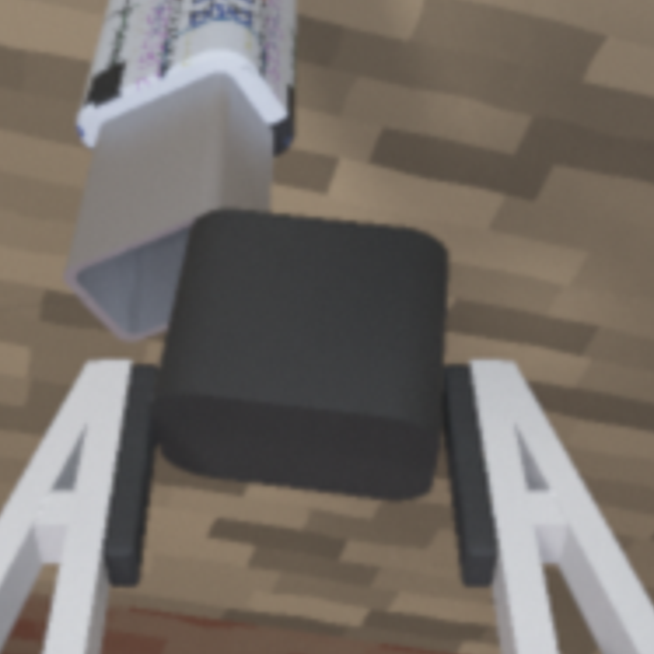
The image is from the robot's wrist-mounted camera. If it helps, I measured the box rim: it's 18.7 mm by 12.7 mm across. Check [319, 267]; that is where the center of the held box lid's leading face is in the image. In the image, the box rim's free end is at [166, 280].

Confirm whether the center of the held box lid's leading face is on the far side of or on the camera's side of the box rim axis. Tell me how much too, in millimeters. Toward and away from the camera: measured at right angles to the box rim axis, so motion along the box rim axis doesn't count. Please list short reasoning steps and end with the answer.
Leading end at [319, 267], box rim at [166, 280]
Gap along the axis ≈ 5.4 mm
Pushed straight on, it lands at [318, 227]
Its miss has a component of 61.9 px towards the camera
Scale that way ≈ 6.99 px/mm
Offset = 61.9 / 6.99 = 8.9 mm
=> camera's side, 8.9 mm
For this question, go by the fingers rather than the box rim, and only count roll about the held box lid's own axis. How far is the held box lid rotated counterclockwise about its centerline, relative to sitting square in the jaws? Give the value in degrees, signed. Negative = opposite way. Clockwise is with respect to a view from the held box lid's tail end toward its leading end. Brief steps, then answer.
Across its leading end, its midline runs from [195, 253] to [445, 281]
Square in the fingers, that would run from [195, 252] to [445, 282]
So it's rolled about 1° counterclockwise
=> 1
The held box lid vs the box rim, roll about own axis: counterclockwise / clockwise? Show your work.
Across its leading end, its midline runs from [195, 253] to [445, 281]
Matched to the box rim, that would run from [214, 285] to [434, 247]
So it's rolled about 29° clockwise
=> clockwise
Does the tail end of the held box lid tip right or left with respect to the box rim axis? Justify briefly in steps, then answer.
Leading end at [319, 267]
10 mm back along its center line: [305, 365]
If it were straight, that would be at [320, 351]
The difference has a component of 12.7 px left
At about 11.23 px/mm, that's 12.7 / 11.23 = 1.1 mm
Its tail end leans asin(1.1 / 10) = 6° that way, so its leading end points right
=> left
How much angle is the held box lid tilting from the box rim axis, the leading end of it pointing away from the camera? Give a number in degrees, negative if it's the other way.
-14
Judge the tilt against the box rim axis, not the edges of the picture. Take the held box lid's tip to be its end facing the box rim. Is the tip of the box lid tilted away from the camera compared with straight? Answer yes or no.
no
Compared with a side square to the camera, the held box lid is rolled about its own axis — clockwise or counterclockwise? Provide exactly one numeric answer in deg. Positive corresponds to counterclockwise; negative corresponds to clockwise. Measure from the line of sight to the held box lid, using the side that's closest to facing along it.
4
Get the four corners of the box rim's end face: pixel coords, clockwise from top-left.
[56, 273], [212, 209], [275, 288], [124, 345]
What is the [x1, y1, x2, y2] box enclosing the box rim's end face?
[56, 209, 275, 345]
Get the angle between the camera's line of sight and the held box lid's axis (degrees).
60°
